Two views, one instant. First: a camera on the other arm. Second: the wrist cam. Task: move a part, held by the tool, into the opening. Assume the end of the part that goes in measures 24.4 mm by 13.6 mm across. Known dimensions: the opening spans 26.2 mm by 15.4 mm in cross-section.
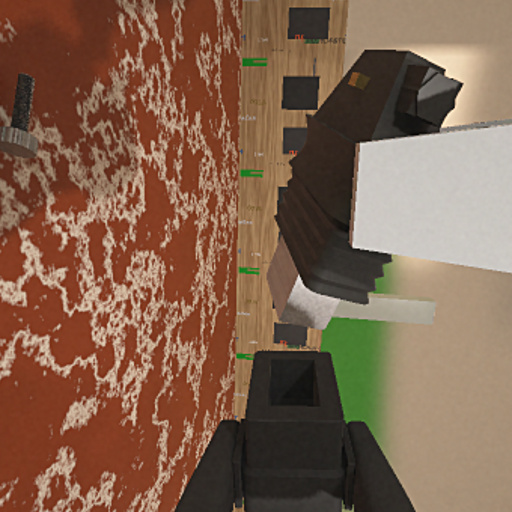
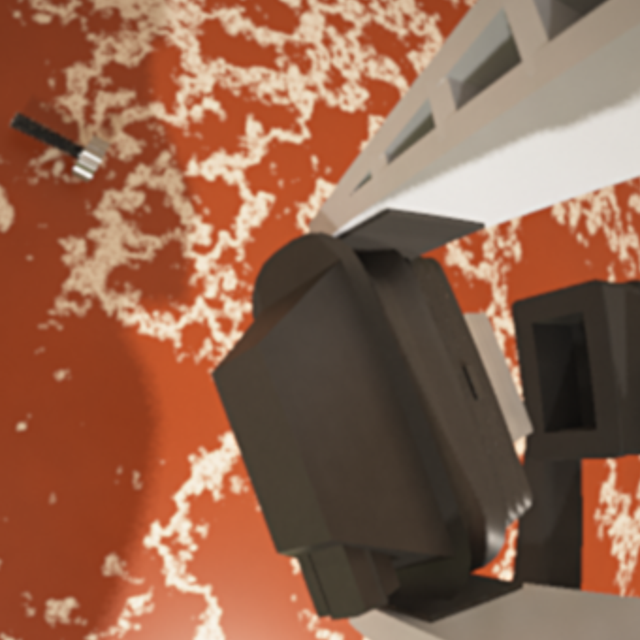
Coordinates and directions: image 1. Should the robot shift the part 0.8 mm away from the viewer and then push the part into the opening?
No. Swing the part's back end 21 degrees to the left and 7 degrees away from the viewer, pivoting on its tip. Roll it 13 degrees clockwise, as seen from its back end. Then make that move, and guide it straight in.

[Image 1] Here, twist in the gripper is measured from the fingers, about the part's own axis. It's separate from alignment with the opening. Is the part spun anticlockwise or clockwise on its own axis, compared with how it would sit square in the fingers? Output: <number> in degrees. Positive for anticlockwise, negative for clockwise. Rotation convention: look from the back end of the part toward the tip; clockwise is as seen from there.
+14

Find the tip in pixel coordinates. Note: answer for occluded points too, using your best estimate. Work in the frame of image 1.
(292, 302)

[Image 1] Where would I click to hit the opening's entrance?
(293, 380)

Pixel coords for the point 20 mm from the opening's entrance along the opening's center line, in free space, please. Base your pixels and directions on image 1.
(294, 324)

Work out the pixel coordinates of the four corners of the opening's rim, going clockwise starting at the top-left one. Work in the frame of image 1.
(271, 359), (314, 359), (320, 406), (267, 405)

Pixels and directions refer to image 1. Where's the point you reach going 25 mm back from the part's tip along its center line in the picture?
(326, 225)

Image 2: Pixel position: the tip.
(483, 382)

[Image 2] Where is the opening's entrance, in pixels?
(564, 374)

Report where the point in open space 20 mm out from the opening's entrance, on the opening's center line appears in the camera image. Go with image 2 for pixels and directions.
(509, 377)

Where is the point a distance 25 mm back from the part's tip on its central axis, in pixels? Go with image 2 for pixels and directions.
(427, 401)

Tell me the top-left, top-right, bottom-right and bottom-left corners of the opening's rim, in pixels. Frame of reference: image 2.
(531, 323), (582, 311), (597, 430), (544, 433)

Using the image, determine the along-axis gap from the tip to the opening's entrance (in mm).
27.7

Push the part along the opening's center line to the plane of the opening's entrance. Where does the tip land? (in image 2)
(562, 377)

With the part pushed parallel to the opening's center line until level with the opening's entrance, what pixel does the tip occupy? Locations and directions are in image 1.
(291, 381)

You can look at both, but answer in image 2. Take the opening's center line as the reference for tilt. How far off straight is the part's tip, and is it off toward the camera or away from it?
21°, away from the camera

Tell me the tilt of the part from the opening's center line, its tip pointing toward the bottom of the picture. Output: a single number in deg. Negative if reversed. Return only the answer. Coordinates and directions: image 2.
-5

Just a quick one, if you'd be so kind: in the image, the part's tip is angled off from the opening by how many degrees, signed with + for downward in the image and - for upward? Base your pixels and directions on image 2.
-5°

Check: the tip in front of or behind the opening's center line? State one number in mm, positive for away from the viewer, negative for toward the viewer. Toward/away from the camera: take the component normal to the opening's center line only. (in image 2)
+0.6
